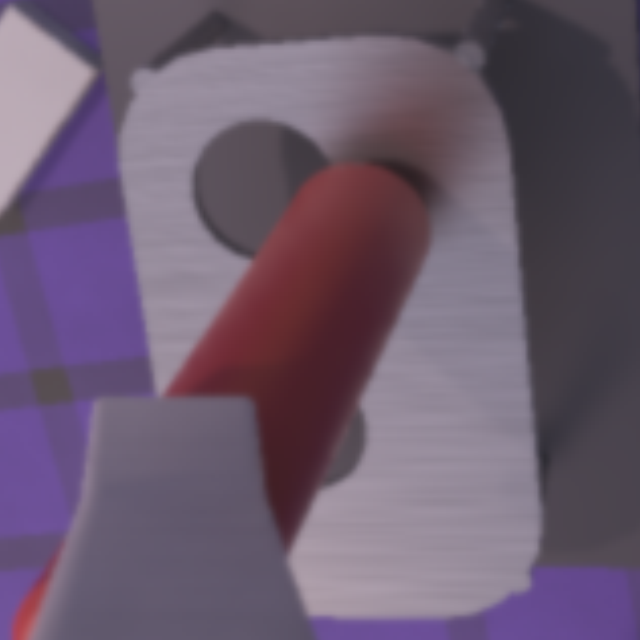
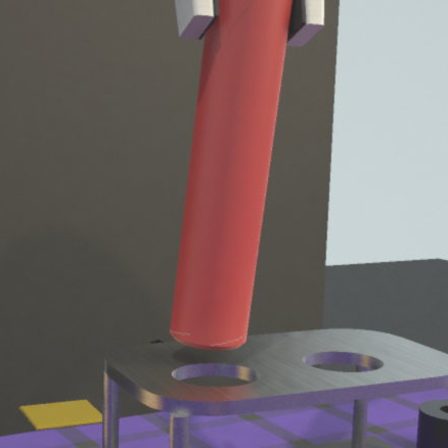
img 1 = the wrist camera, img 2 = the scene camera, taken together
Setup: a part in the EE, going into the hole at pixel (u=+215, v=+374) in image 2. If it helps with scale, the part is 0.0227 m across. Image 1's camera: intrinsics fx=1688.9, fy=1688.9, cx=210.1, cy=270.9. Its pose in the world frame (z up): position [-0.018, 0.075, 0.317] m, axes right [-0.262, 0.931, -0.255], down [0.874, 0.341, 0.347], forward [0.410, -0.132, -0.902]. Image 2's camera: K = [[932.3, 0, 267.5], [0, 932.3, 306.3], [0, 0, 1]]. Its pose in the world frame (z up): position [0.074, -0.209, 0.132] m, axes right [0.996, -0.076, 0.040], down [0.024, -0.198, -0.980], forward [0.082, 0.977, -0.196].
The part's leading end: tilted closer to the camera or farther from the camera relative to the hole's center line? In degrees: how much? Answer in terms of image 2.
farther, 1°
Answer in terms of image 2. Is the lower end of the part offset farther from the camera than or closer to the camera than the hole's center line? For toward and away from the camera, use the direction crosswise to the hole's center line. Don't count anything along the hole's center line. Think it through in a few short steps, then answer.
Image 2: leading end at [207, 340], hole at [215, 374]
Image 1: leading end at [362, 226], hole at [264, 192]
Let g be the gap along the axis, d the offset away from image 2's camera, and s the offset to the right in image 2
s ≈ -2.7 mm
In image 2 it looks 9.9 mm out along the axis: 0.96 g + 0.27 d = 9.9
In image 1 it looks 15.6 mm across the axis (right is positive): 0.96 d + 0.29 s = 15.6
Solving: g = 5.5 mm, d = 17.1 mm
Final answer: farther
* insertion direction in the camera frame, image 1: [0.26, -0.35, 0.90]
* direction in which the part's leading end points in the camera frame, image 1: [0.30, -0.42, 0.86]
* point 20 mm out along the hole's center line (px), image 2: [217, 304]
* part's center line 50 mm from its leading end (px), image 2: [228, 172]
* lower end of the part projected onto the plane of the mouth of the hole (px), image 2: [206, 358]
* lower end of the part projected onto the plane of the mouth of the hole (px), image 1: [368, 215]
